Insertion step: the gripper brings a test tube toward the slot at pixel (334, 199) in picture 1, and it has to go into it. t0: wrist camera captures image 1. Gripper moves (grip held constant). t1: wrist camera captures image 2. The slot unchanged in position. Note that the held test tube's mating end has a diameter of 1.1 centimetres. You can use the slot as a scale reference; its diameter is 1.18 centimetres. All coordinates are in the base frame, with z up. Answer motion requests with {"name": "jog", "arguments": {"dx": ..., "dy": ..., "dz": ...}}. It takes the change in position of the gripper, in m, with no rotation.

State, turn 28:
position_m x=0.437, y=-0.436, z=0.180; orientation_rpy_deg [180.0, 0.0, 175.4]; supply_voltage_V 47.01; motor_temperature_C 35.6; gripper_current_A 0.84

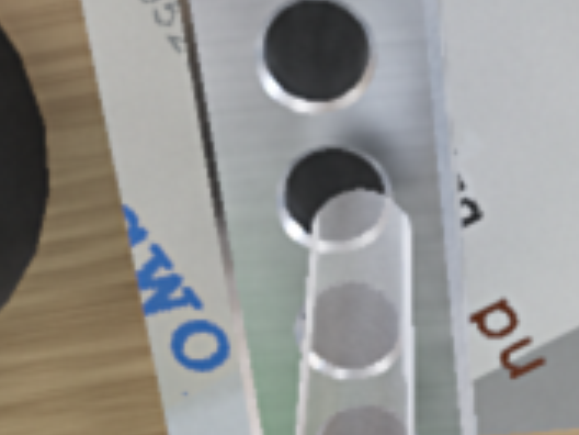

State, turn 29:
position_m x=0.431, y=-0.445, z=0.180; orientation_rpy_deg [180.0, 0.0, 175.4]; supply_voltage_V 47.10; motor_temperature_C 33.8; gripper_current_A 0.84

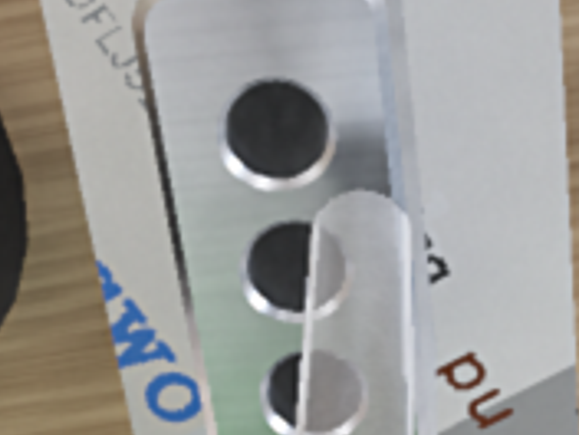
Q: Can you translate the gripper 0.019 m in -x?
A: {"name": "jog", "arguments": {"dx": -0.019, "dy": 0.000, "dz": 0.000}}
